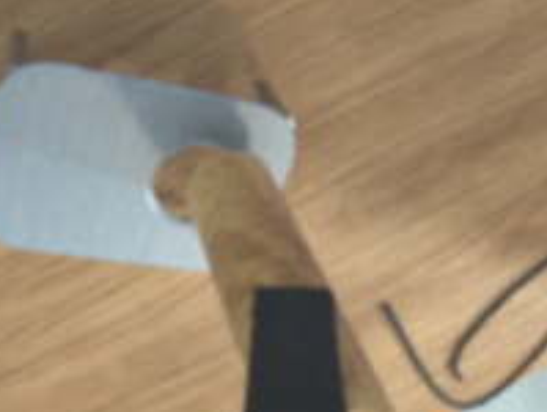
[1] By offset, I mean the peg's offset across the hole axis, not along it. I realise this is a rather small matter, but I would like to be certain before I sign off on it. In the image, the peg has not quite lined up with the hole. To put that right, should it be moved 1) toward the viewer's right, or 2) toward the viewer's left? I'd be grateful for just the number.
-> 2
